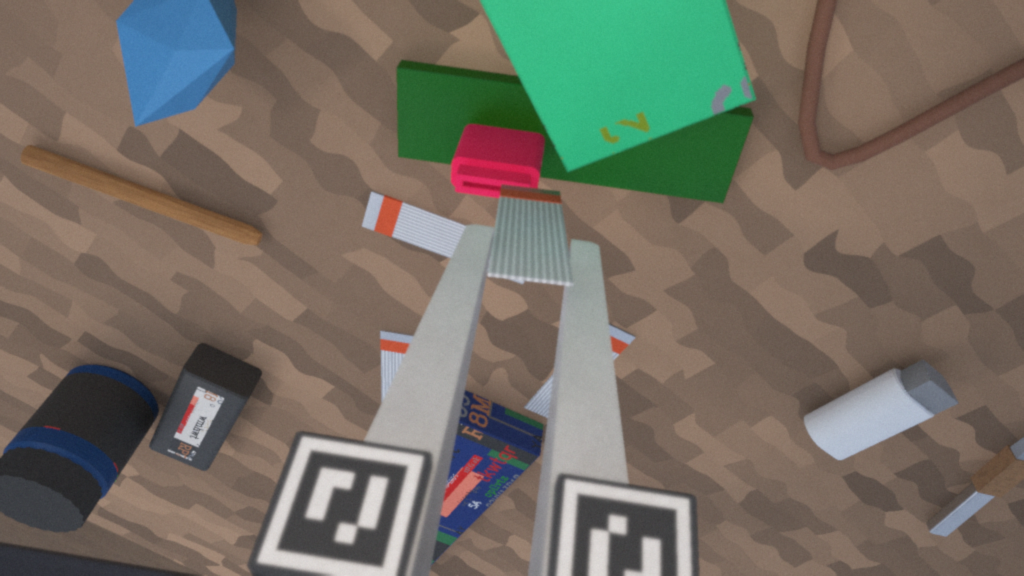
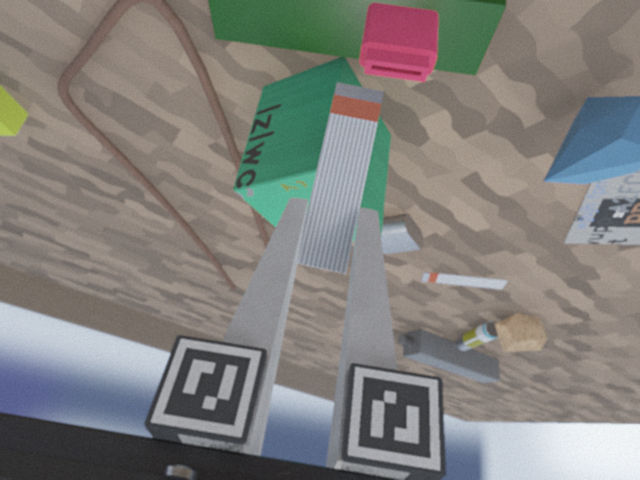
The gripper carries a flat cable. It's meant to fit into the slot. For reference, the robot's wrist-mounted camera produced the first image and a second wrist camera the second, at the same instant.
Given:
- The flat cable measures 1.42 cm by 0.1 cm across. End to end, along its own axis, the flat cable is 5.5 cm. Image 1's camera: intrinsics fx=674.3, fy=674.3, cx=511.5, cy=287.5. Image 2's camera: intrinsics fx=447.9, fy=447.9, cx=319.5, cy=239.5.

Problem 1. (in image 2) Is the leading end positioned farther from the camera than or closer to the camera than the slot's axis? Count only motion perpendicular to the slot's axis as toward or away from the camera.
farther
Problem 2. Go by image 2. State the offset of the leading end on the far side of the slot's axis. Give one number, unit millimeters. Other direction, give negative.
3.5
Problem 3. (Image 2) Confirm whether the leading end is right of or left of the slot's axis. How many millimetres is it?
9.9 mm left
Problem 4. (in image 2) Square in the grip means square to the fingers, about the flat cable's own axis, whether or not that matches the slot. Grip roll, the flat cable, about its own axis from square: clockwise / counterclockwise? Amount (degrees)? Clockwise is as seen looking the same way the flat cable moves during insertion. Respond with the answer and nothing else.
1° counterclockwise
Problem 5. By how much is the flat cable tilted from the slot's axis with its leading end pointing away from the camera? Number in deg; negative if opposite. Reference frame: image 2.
-16
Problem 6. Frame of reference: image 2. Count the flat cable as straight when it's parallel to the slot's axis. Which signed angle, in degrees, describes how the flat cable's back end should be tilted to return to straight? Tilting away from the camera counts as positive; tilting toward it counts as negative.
-16°
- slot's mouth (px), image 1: (491, 188)
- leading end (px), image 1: (530, 189)
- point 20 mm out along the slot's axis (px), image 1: (479, 234)
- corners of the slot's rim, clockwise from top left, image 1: (463, 181), (521, 189), (520, 194), (462, 186)
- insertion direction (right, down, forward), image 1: [0.12, -0.64, 0.76]
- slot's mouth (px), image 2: (396, 70)
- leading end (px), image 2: (360, 87)
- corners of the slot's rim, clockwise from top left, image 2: (371, 65), (421, 72), (420, 76), (371, 69)
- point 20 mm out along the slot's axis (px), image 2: (391, 121)
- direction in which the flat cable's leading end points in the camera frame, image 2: [0.21, -0.96, 0.19]
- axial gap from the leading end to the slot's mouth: 4.5 mm
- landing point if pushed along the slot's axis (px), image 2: (361, 77)
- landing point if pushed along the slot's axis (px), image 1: (532, 179)
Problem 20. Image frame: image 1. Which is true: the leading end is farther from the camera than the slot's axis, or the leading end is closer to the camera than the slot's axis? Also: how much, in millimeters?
4.9 mm closer
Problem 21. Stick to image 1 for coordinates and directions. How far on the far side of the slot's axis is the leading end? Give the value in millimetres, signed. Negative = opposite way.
-4.9
